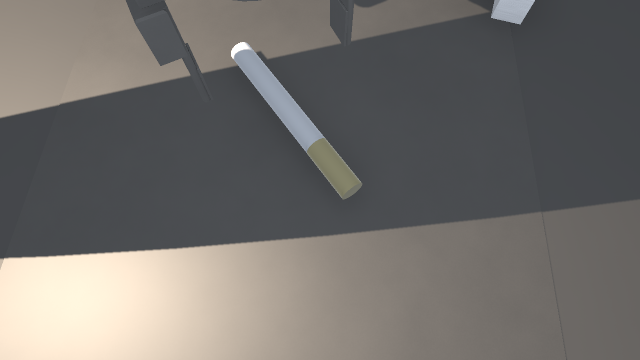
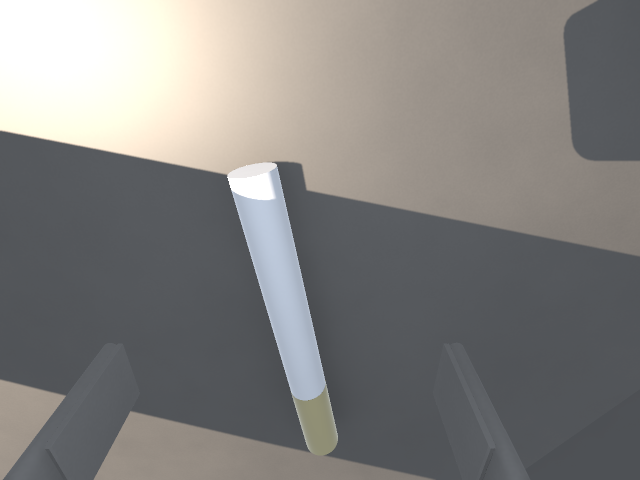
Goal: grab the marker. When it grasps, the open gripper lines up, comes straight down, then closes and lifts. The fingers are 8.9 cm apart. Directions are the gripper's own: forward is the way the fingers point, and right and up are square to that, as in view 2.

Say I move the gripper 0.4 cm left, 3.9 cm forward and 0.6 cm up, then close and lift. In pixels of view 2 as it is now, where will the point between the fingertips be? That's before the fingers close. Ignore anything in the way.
(282, 278)

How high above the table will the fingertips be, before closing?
0.5 cm

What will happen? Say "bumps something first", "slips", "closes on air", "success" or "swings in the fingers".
success
